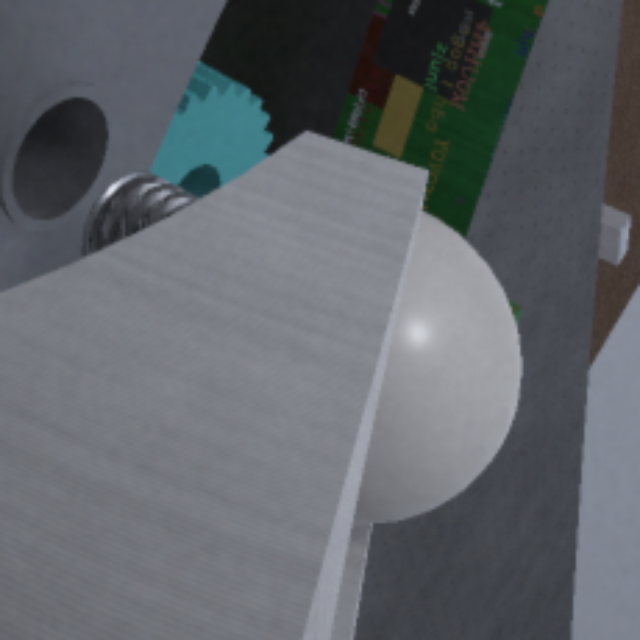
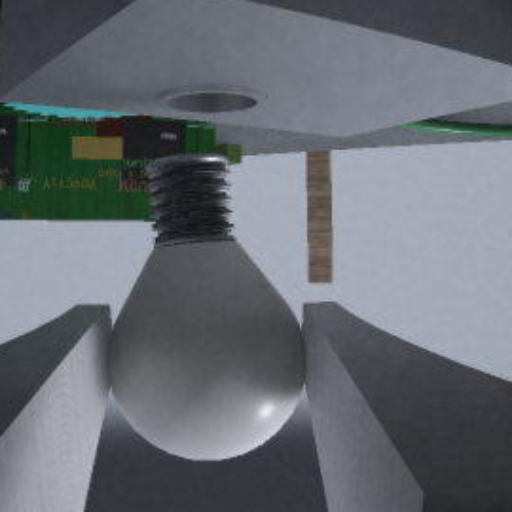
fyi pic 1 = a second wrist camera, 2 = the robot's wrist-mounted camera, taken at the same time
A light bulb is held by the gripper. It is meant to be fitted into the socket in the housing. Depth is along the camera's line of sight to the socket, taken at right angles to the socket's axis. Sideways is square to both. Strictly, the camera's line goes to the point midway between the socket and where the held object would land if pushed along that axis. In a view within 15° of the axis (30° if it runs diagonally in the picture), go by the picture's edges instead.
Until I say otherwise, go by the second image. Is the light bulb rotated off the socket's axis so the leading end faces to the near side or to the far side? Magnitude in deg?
3° to the far side
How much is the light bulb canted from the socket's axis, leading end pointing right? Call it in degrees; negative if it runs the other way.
-5
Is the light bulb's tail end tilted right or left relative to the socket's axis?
right
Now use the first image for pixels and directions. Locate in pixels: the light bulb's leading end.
(124, 226)
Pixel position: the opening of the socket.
(61, 159)
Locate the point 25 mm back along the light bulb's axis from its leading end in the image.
(262, 308)
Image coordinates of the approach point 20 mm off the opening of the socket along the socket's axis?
(165, 229)
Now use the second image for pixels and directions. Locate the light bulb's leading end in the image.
(186, 161)
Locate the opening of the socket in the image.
(211, 103)
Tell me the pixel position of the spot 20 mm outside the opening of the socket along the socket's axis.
(212, 203)
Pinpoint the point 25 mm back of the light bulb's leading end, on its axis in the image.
(199, 287)
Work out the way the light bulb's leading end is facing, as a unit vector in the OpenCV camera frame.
[-0.10, -0.99, 0.11]
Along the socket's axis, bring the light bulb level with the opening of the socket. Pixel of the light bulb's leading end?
(186, 104)
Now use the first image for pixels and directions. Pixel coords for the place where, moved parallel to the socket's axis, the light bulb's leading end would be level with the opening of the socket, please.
(67, 187)
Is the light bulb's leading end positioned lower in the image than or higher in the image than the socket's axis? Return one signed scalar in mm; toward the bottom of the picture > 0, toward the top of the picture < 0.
+2.7
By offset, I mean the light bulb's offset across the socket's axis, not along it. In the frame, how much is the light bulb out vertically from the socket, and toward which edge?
2.7 mm, toward the bottom edge
